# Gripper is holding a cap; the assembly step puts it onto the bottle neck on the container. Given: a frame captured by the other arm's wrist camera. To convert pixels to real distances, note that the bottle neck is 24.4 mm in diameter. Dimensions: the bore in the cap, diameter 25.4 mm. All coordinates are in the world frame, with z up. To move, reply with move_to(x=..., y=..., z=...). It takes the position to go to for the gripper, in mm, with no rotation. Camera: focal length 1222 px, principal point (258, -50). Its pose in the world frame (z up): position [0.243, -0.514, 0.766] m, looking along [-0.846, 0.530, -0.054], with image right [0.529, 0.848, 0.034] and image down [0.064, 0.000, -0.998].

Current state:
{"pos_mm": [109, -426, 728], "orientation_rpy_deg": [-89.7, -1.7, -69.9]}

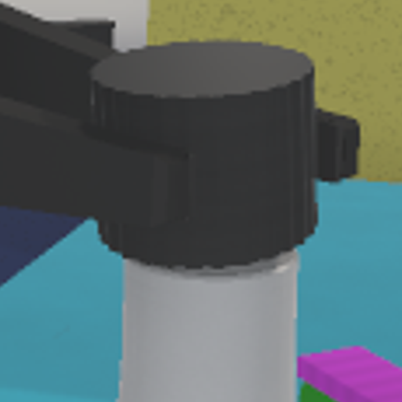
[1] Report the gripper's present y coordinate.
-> -426 mm
